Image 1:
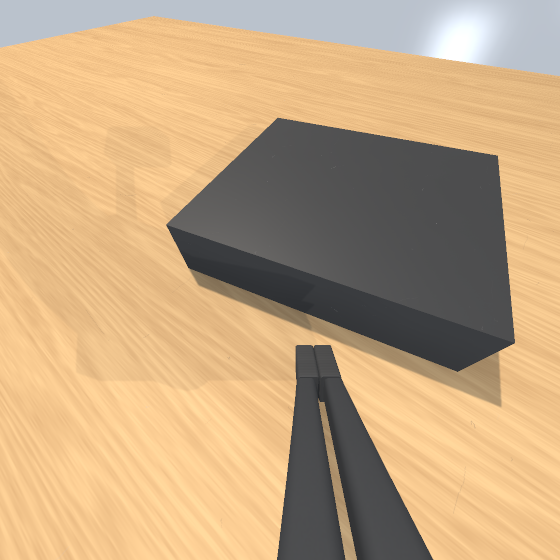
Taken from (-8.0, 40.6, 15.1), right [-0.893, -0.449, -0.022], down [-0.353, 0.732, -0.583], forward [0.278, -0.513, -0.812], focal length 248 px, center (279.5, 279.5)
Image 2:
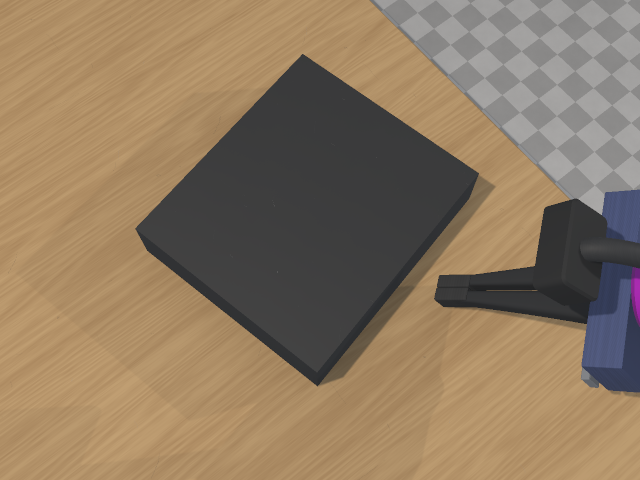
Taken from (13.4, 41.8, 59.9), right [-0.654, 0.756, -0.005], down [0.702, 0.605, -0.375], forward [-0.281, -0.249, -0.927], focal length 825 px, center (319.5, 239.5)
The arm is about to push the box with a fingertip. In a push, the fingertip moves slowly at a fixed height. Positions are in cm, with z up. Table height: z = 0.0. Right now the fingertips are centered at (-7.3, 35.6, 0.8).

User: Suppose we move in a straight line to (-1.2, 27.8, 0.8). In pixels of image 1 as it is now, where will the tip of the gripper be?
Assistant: (279, 238)

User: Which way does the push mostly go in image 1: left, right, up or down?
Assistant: up

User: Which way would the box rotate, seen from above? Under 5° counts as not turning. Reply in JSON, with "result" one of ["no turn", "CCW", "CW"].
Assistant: {"result": "CW"}

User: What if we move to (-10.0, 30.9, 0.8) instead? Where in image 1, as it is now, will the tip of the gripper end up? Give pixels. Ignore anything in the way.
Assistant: (378, 310)

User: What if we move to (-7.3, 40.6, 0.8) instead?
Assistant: (272, 450)
